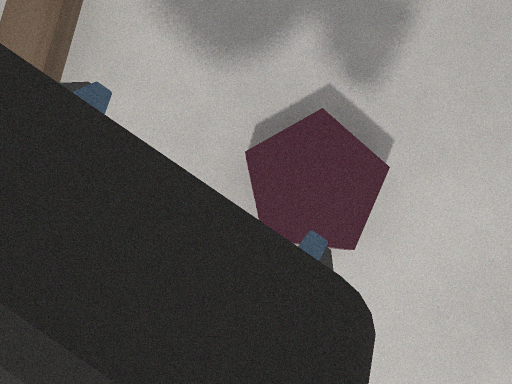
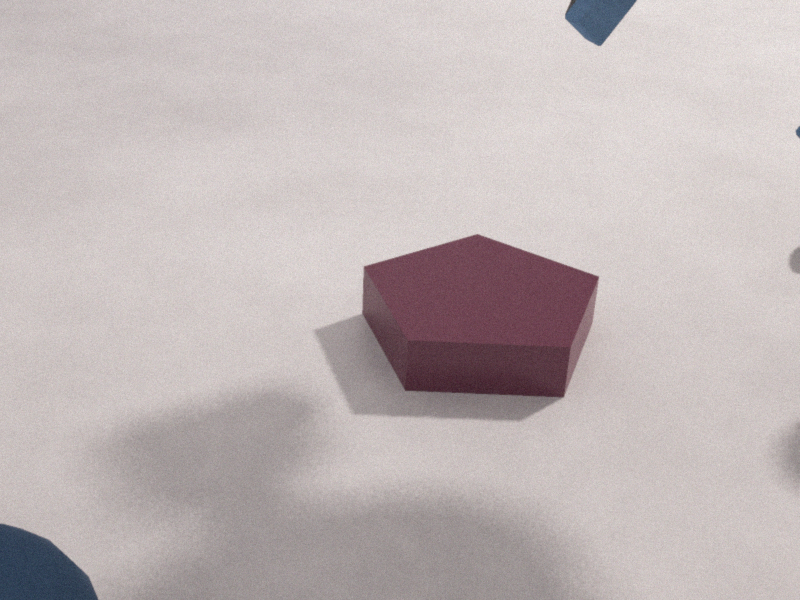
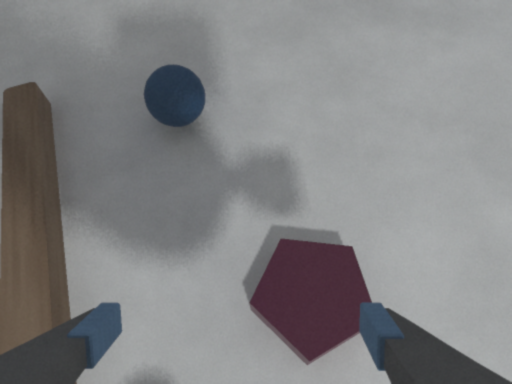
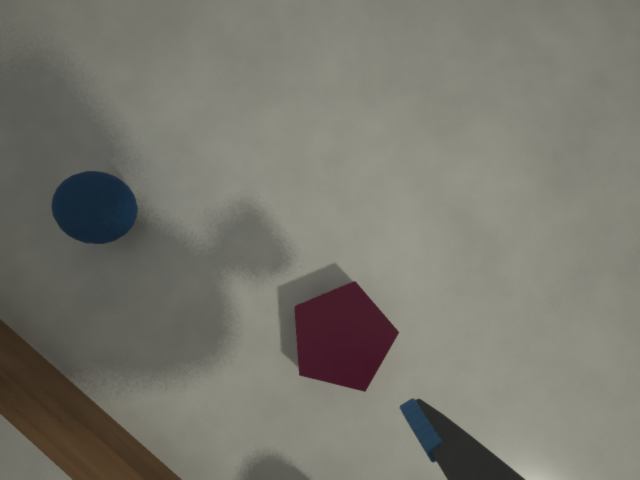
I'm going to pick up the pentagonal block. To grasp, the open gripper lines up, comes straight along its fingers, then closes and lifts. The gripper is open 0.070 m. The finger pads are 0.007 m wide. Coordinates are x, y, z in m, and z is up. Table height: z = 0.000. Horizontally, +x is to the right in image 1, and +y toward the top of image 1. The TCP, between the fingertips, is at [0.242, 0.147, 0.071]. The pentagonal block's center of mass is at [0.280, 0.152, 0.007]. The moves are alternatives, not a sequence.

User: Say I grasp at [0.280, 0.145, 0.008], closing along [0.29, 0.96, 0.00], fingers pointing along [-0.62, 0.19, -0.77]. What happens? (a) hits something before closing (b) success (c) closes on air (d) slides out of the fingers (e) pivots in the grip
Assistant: b

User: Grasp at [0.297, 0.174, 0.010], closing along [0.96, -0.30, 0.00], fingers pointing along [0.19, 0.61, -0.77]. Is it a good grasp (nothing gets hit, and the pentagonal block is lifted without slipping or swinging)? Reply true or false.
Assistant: false

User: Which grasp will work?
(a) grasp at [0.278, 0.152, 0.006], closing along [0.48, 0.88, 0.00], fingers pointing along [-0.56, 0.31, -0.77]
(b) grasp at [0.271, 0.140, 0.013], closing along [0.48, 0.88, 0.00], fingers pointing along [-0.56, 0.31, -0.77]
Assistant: (a)

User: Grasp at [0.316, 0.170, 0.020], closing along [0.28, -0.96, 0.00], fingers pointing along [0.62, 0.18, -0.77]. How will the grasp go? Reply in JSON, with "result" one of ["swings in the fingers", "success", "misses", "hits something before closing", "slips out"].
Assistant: {"result": "misses"}

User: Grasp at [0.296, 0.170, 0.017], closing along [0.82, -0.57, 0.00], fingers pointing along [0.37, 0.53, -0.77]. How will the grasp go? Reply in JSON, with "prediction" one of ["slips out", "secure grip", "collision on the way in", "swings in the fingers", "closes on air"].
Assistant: {"prediction": "closes on air"}

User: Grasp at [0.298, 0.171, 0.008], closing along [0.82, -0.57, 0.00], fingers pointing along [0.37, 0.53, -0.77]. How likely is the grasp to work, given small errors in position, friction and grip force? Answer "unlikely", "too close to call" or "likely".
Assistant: too close to call
